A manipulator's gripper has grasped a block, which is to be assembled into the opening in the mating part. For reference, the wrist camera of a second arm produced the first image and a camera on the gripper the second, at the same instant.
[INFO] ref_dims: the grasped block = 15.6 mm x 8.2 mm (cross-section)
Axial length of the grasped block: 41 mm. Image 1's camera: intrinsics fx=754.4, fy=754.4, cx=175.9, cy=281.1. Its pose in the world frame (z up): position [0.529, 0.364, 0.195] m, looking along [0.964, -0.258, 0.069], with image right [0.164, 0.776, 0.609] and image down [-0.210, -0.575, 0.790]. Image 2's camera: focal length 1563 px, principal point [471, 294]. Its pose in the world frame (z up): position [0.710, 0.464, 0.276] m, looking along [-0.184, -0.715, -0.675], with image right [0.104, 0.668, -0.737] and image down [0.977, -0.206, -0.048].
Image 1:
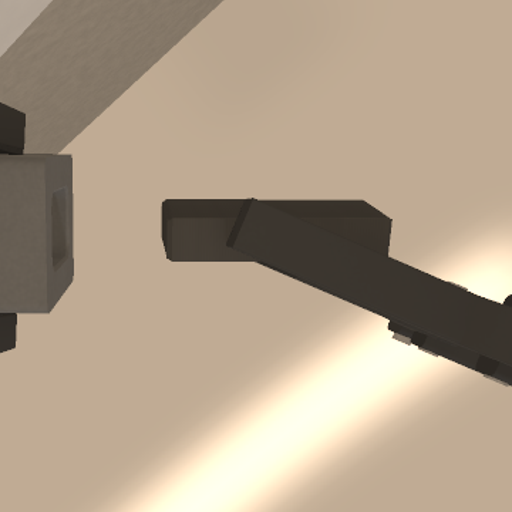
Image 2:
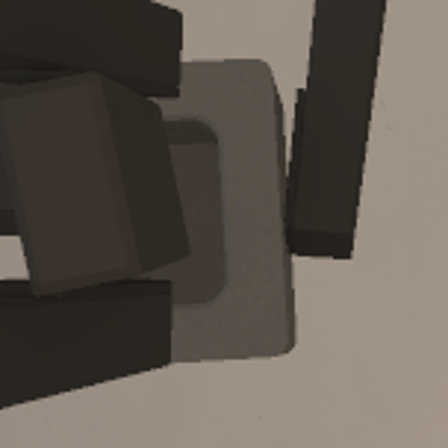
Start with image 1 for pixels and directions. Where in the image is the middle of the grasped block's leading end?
[164, 229]

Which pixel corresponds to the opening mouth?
[61, 226]

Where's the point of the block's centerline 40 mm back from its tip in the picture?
[370, 228]

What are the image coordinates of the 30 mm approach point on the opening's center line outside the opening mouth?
[219, 229]

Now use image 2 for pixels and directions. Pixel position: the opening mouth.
[161, 212]

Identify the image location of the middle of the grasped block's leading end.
[136, 187]

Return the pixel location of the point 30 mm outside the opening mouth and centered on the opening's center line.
[121, 187]

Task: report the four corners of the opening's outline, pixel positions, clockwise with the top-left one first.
[95, 123], [216, 117], [227, 302], [105, 309]

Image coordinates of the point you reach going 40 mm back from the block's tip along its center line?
[66, 184]

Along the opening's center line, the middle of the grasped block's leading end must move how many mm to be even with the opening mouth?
19.5 mm

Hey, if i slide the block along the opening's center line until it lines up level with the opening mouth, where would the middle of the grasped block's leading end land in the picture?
[160, 204]

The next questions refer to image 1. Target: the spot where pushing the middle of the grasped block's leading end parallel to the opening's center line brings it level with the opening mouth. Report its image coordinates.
[60, 227]

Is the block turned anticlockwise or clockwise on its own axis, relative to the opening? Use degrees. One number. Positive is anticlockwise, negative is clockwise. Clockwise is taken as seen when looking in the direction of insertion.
8

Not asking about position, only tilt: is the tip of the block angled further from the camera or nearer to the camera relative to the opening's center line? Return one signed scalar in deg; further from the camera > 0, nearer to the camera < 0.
-5

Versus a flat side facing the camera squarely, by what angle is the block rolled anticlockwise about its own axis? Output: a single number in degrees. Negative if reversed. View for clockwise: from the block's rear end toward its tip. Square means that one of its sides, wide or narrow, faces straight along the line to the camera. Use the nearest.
15

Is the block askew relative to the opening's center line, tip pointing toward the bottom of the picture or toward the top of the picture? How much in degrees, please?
Down, 1°

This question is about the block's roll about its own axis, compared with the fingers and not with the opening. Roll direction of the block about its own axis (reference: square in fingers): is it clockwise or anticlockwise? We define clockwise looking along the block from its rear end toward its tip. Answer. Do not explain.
Anticlockwise

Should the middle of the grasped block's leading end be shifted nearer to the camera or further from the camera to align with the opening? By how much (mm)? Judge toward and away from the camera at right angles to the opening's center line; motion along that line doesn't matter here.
Further, 1.0 mm

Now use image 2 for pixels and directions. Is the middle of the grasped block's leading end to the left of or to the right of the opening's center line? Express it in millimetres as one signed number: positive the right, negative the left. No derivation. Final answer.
-0.1
